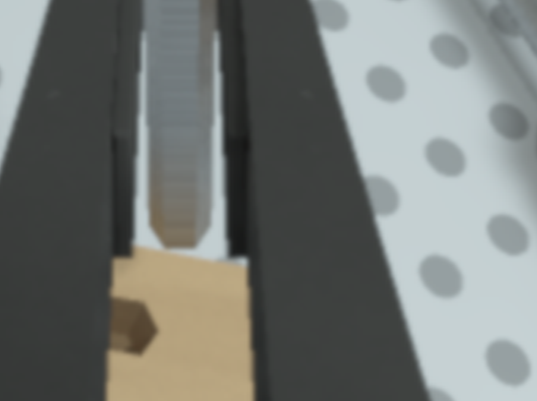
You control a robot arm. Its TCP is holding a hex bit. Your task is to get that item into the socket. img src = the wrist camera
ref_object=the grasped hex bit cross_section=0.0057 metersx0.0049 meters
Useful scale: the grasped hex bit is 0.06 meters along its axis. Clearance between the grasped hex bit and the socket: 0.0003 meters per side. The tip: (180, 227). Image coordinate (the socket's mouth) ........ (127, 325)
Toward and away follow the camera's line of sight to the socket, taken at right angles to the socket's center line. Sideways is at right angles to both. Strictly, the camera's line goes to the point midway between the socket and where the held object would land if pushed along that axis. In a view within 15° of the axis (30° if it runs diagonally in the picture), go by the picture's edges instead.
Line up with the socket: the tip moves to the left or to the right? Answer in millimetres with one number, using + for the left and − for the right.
0.0

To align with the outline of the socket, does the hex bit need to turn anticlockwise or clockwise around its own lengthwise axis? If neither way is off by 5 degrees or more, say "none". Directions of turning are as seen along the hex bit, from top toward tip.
none

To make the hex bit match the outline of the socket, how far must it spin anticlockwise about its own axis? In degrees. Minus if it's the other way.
-2.2
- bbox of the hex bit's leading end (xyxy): [149, 203, 210, 251]
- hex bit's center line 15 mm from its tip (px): (180, 119)
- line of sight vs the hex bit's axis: 34.8 degrees
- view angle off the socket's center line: 31.1 degrees
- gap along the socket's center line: 18.2 mm
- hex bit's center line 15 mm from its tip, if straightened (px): (230, 134)
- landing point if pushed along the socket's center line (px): (126, 325)
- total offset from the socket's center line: 0.0 mm
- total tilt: 16.6 degrees
